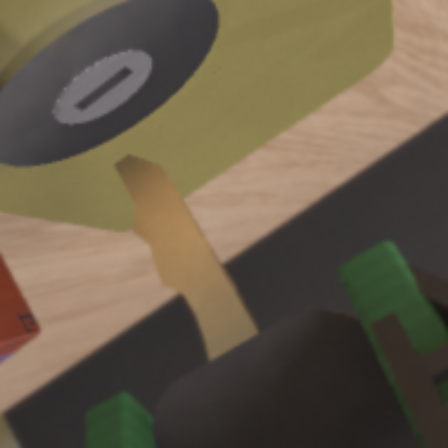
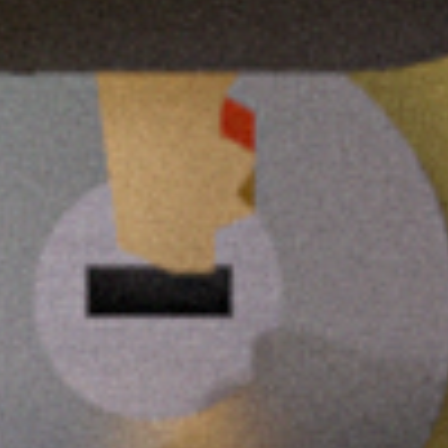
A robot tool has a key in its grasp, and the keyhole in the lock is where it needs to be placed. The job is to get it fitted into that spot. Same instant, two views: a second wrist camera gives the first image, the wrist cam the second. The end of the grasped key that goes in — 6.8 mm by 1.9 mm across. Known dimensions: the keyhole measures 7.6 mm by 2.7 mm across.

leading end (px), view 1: (124, 160)
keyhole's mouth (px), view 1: (103, 89)
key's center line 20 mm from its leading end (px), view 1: (212, 312)
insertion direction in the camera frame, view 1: [-0.48, -0.87, 0.13]
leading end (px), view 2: (192, 250)
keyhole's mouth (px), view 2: (158, 291)
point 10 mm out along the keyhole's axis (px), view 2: (153, 223)
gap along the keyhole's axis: 8.7 mm
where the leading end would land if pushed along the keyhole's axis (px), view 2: (194, 308)
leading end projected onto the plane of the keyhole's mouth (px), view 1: (87, 97)
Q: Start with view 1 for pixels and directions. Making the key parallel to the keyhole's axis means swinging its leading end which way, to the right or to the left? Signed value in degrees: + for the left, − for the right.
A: 0
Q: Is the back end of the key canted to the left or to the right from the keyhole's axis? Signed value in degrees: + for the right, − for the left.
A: 0
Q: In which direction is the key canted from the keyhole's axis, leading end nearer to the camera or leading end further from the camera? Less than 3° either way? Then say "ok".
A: ok
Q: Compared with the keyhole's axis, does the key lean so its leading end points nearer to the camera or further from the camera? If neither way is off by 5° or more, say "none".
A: none
